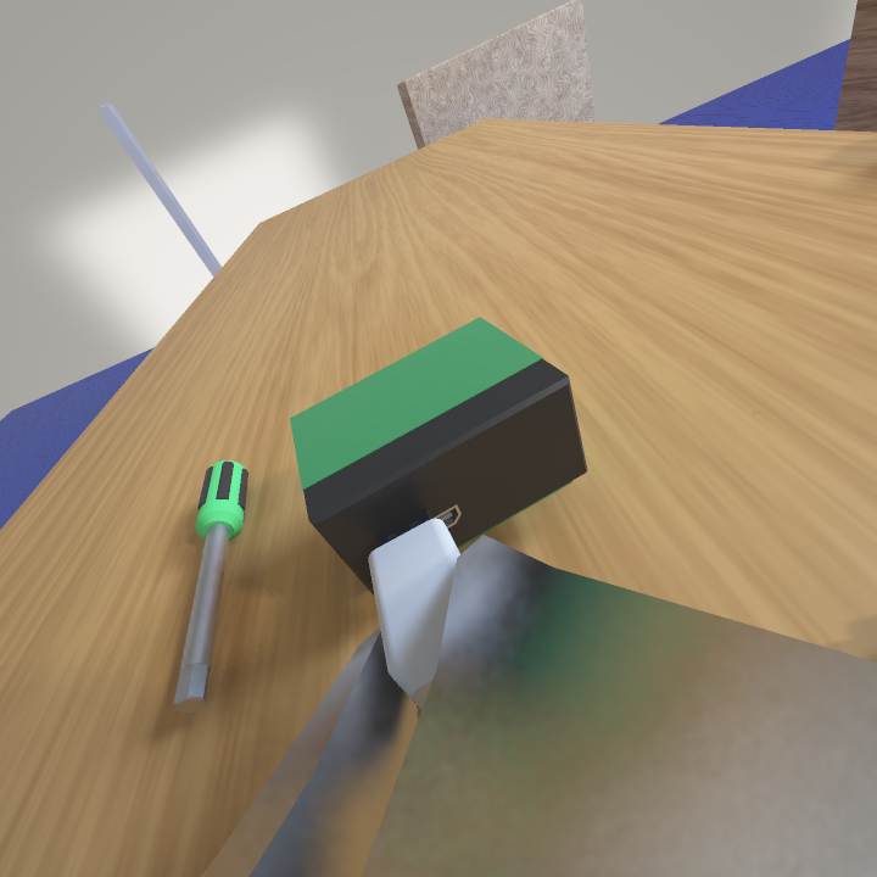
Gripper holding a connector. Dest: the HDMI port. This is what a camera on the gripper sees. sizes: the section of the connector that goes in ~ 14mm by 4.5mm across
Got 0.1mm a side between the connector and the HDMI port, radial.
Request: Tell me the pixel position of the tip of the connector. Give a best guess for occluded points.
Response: [403, 527]

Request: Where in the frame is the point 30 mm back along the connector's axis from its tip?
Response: [432, 614]

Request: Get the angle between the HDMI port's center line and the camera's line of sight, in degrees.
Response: 47°

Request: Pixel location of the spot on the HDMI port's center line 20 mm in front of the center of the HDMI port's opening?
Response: [464, 585]

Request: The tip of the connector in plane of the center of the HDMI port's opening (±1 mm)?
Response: yes

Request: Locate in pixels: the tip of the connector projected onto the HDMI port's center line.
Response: [435, 528]

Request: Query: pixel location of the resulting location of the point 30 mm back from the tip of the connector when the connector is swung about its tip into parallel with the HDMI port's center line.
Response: [447, 628]

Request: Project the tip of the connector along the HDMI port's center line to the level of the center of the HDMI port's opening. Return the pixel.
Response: [402, 525]

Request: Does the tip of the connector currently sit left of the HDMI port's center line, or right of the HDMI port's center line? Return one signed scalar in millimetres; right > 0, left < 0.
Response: -7.1

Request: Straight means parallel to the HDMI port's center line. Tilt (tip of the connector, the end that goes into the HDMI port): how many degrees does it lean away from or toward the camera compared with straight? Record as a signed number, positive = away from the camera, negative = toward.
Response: 11°

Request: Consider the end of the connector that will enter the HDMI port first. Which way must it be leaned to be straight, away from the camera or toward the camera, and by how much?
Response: Toward the camera, 11°

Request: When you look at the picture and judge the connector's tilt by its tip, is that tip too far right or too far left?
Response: The tip is too far right.

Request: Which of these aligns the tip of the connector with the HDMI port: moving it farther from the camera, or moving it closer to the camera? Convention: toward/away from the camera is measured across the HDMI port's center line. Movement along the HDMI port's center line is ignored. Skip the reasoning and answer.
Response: farther

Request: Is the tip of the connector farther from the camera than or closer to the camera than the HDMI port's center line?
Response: closer
